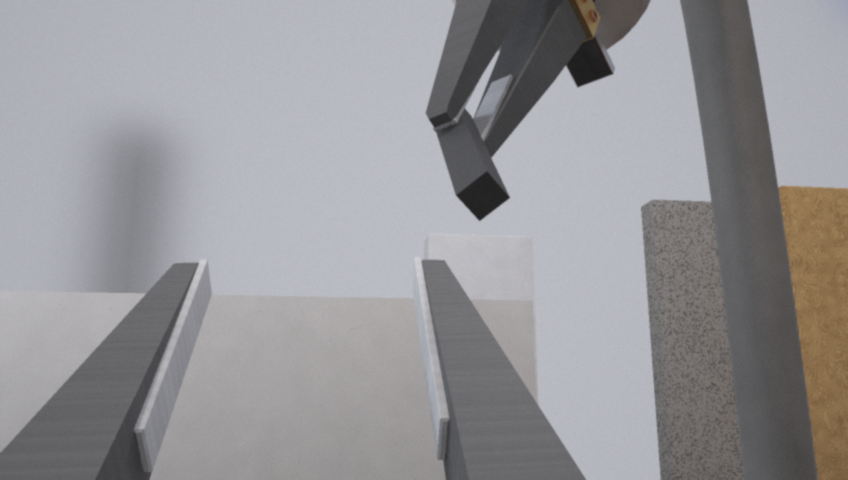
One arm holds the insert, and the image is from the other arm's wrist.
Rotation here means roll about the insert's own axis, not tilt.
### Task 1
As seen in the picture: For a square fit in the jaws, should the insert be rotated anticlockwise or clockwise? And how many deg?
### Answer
8 degrees clockwise
